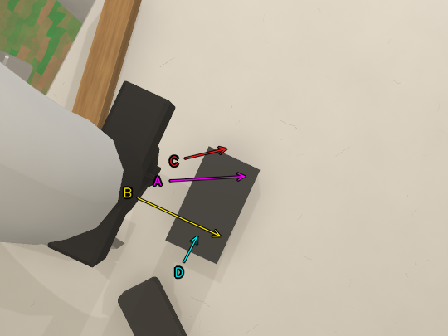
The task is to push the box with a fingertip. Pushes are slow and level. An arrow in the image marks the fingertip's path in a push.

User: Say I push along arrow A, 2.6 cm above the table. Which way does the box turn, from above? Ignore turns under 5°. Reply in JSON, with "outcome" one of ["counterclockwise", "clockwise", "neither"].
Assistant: {"outcome": "clockwise"}
